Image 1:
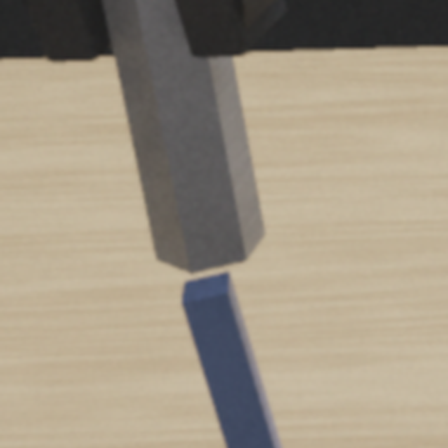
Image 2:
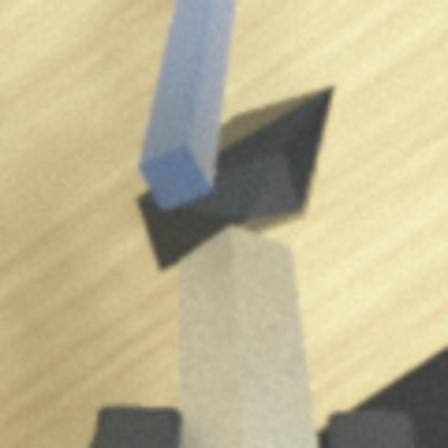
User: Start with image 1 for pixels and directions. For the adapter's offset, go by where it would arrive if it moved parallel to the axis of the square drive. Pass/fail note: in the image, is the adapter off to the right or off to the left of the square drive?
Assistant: Off to the right
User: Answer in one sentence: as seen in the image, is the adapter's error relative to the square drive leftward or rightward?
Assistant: Its error is rightward.
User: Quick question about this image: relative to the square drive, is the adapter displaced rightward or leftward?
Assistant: It's displaced rightward.
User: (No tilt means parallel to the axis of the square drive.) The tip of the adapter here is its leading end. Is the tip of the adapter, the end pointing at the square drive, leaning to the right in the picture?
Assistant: No
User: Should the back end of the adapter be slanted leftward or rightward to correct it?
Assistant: It should be slanted leftward.
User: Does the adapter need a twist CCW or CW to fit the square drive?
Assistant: It needs an 18° twist CCW.
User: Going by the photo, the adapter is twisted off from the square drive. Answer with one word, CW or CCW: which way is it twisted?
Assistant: CW
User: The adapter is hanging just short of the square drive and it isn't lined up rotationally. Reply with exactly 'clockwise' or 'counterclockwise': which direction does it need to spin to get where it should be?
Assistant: counterclockwise
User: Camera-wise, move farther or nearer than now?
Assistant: Farther
